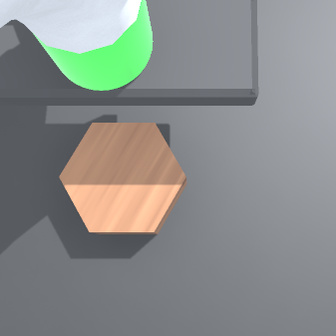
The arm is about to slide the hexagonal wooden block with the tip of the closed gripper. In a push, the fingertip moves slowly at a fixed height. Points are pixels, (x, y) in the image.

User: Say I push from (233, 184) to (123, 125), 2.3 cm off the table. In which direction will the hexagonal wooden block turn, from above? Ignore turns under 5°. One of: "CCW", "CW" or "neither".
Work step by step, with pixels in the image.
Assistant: In the image, it goes mostly left.
The center of mass is at (126, 180).
The push's line passes above the center of mass.
Pushing left, above the center of mass, turns it counterclockwise.
Answer: CCW
